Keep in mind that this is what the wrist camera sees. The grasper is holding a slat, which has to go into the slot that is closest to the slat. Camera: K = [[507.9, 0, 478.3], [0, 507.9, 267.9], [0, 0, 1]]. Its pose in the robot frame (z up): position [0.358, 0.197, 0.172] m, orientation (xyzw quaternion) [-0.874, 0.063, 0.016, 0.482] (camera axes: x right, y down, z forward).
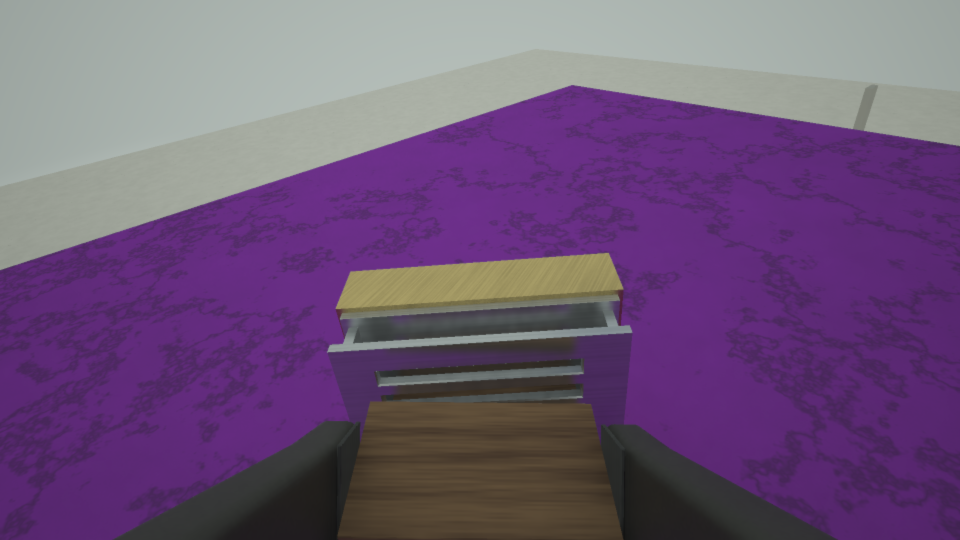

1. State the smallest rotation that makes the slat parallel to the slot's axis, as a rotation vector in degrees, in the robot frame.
[0, 0, 0]

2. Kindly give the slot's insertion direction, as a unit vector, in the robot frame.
[0.10, 0.99, 0.00]

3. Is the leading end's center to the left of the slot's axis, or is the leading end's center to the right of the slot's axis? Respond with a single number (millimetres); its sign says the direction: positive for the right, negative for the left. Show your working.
Leading end at (480, 408), slot at (478, 372)
Gap along the axis ≈ 12.3 mm
Pushed straight in, it lands at (480, 375)
Its miss has a component of 1.8 px to the right
Scale that way ≈ 3.42 px/mm
Offset = 1.8 / 3.42 = 0.5 mm
Final answer: 0.5

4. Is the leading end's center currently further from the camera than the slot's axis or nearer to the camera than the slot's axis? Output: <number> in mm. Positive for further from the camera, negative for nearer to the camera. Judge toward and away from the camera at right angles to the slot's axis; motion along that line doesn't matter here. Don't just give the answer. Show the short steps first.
Leading end at (480, 408), slot at (478, 372)
Gap along the axis ≈ 12.3 mm
Pushed straight in, it lands at (480, 375)
Its miss has a component of 3.0 px further from the camera
Scale that way ≈ 2.5 px/mm
Offset = 3.0 / 2.5 = 1.2 mm
Final answer: 1.2

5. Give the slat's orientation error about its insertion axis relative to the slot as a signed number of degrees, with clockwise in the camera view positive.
6°

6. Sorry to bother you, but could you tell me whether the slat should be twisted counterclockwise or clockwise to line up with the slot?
Counterclockwise
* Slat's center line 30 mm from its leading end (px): (480, 511)
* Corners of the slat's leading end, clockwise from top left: (370, 400), (590, 403), (588, 415), (372, 412)
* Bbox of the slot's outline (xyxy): [375, 359, 582, 385]
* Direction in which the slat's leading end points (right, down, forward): [0.01, -0.54, 0.84]
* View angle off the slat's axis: 48°
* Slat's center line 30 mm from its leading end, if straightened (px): (480, 511)
